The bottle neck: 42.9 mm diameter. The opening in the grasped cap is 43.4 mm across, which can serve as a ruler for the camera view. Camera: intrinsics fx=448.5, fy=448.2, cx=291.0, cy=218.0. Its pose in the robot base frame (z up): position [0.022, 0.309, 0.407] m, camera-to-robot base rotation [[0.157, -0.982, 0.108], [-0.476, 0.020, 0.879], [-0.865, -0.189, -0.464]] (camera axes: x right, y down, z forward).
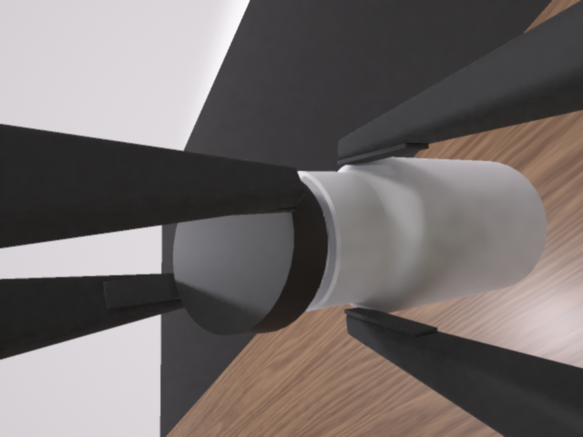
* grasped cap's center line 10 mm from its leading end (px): (237, 246)
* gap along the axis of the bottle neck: 12.4 mm

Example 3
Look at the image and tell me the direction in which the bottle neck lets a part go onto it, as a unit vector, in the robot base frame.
[0.23, 0.07, -0.97]

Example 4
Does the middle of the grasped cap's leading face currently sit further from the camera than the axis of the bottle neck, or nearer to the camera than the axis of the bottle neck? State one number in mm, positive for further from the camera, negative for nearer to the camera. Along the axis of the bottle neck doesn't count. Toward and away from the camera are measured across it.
-1.5

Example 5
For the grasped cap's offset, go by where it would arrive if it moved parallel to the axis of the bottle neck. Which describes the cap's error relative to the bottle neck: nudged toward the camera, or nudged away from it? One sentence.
It's nudged toward the camera.

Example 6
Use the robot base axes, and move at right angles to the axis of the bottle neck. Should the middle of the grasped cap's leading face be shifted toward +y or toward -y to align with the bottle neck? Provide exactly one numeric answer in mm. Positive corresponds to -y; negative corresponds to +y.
-1.6

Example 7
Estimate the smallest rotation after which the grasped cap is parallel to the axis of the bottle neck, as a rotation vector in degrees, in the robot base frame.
[-17, -10, -5]

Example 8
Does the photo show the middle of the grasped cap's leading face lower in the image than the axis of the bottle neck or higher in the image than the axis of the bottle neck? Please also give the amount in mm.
1.7 mm lower

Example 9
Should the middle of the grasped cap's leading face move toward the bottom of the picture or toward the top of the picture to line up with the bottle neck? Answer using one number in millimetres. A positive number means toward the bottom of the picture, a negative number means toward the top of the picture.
-1.7

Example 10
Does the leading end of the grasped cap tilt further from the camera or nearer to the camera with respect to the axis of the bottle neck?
further
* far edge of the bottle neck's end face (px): (263, 244)
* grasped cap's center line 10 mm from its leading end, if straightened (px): (230, 252)
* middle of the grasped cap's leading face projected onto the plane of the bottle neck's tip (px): (298, 246)

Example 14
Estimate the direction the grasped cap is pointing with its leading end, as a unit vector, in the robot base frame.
[0.04, 0.36, -0.93]
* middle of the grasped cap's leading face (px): (262, 249)

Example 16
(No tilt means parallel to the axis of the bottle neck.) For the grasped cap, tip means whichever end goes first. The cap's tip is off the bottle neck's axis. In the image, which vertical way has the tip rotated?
Down

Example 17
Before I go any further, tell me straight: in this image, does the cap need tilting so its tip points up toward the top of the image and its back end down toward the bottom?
Yes
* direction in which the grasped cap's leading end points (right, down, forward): [0.64, 0.15, 0.75]
